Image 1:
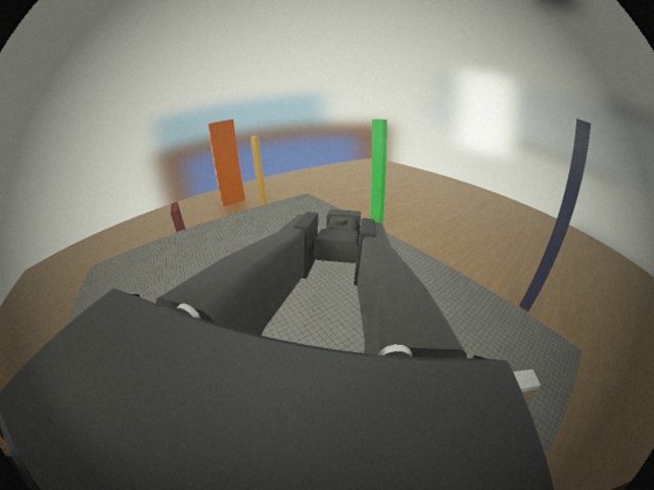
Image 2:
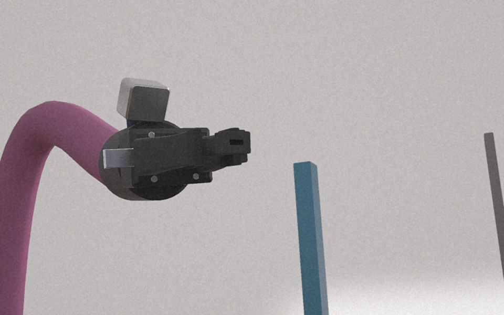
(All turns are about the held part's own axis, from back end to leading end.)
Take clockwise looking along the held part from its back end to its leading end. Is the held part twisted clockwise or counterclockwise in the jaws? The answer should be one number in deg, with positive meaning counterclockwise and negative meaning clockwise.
2
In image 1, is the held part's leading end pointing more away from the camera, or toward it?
away
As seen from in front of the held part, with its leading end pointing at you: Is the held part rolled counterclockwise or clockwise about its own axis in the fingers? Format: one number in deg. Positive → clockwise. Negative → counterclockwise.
2
